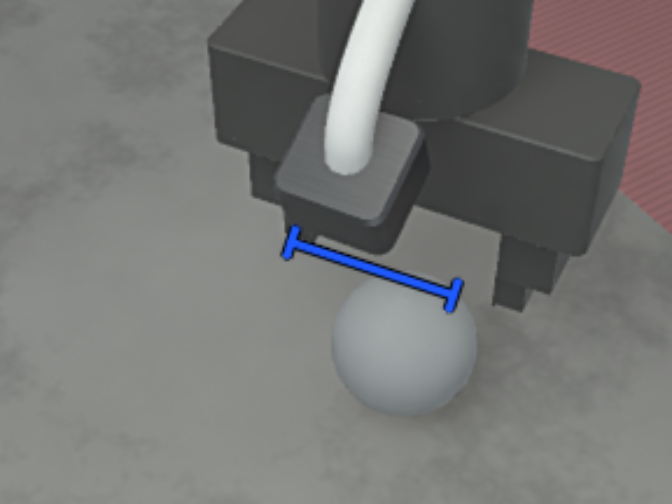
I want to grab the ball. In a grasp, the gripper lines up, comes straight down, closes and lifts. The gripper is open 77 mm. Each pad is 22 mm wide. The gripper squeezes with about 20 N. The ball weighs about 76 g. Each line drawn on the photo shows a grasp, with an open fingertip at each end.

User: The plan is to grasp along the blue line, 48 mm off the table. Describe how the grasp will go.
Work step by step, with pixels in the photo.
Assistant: Open fingertips: (291, 242) and (453, 295)
Way in: a finger hits the ball at (446, 297).
Answer: A finger hits the ball on the way in.
